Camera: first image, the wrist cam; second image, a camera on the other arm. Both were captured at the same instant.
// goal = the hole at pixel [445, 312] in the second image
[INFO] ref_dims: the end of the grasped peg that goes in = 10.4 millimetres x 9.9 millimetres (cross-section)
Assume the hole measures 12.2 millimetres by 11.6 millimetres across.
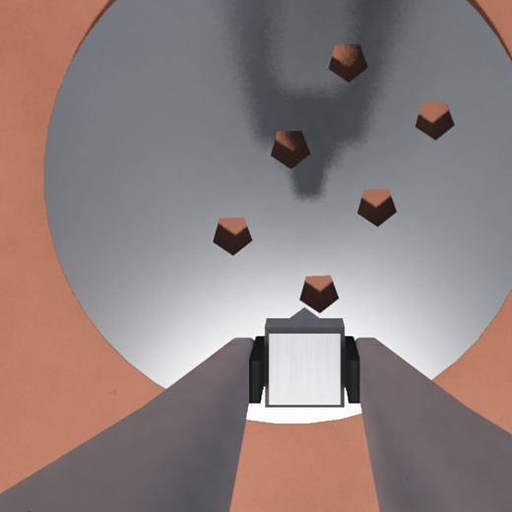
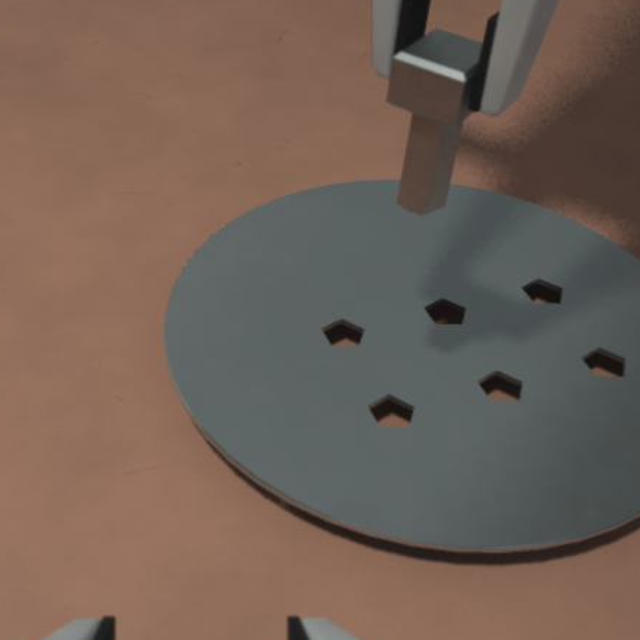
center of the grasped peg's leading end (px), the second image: (419, 203)
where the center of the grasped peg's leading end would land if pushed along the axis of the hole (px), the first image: (304, 287)
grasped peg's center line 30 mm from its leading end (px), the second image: (444, 72)
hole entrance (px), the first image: (290, 148)
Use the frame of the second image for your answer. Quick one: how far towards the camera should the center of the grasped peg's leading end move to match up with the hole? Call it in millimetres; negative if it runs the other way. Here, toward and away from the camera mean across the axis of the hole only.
-40.7
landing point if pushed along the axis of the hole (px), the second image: (380, 400)
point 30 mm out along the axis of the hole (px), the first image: (288, 147)
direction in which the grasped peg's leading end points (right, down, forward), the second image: [-0.01, 0.70, 0.71]
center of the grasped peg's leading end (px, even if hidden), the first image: (304, 330)
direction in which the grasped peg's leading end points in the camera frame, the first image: [0.00, 0.00, 1.00]
